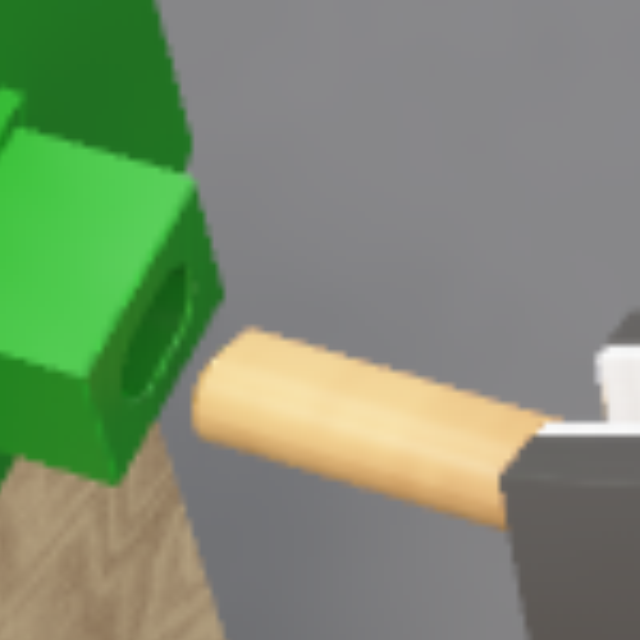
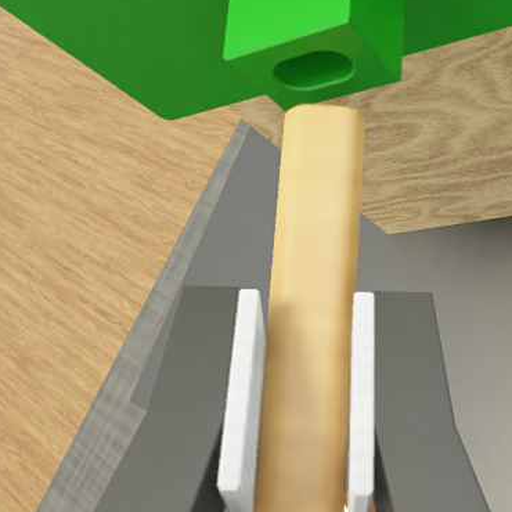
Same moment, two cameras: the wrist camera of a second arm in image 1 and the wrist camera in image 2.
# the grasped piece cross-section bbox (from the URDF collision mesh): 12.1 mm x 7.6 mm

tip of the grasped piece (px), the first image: (220, 381)
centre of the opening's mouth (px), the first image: (158, 334)
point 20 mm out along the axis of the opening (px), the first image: (380, 400)
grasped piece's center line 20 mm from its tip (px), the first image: (441, 447)
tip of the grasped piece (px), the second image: (325, 115)
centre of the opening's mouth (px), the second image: (313, 71)
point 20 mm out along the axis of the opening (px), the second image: (303, 196)
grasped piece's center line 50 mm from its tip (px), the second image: (302, 450)
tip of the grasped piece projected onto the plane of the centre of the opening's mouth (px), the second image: (327, 86)
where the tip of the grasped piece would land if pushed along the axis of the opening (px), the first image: (166, 365)

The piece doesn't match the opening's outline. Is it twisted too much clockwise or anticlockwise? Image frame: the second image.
clockwise

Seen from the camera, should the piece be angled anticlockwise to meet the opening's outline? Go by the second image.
Yes

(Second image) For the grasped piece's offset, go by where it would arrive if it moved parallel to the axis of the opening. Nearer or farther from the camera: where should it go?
nearer

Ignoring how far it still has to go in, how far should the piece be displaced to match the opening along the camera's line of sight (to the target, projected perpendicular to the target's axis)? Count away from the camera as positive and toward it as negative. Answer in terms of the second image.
-3.7 mm
